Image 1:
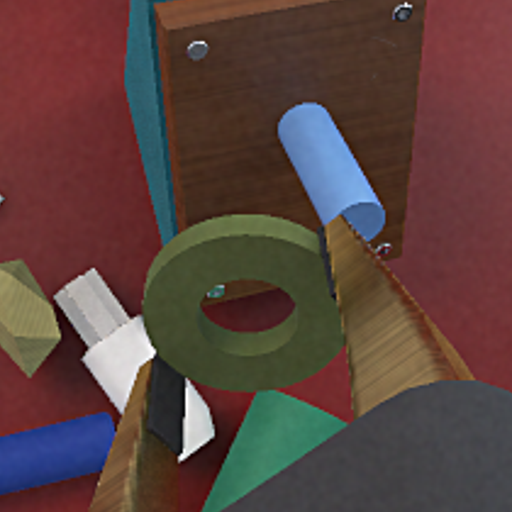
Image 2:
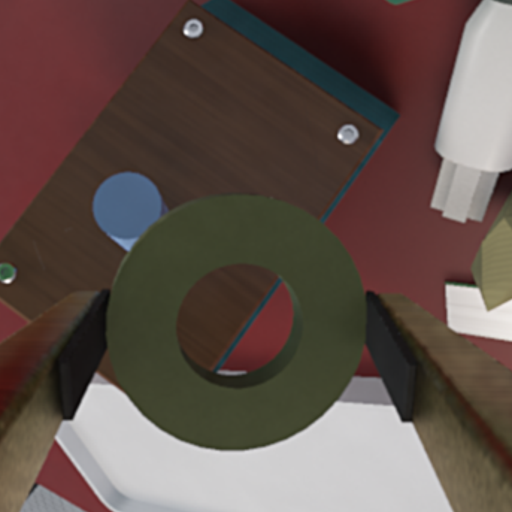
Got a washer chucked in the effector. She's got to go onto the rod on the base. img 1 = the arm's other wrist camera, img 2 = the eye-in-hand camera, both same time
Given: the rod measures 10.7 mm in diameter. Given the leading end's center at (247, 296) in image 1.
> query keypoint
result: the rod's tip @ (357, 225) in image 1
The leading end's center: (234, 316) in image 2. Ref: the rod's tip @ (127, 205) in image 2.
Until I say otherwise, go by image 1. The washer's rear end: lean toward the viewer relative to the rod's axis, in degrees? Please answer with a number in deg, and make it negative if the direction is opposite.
13

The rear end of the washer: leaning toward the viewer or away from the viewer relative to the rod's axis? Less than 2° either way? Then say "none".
Toward

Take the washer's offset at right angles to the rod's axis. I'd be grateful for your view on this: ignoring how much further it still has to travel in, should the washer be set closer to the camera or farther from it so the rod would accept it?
farther

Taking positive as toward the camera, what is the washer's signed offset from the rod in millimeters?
+11.6 mm

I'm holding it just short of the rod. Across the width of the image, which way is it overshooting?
To the left.

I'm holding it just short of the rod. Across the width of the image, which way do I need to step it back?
To the right.

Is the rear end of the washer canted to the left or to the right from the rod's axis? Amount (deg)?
Left, 13°

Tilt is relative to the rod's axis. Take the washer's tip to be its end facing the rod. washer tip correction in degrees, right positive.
-13
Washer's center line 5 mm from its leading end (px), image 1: (247, 317)
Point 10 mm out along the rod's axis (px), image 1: (378, 264)
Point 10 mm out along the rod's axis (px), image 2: (115, 191)
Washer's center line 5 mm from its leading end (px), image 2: (240, 326)
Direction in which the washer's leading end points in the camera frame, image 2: [-0.14, -0.15, 0.98]
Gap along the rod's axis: 13.9 mm
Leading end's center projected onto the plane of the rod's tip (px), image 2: (234, 319)
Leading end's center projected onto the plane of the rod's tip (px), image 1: (224, 237)

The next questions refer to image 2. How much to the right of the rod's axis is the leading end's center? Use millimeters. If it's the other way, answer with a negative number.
16.9

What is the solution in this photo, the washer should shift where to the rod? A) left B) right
A

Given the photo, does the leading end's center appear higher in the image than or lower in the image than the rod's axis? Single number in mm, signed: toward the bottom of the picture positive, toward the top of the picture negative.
17.9
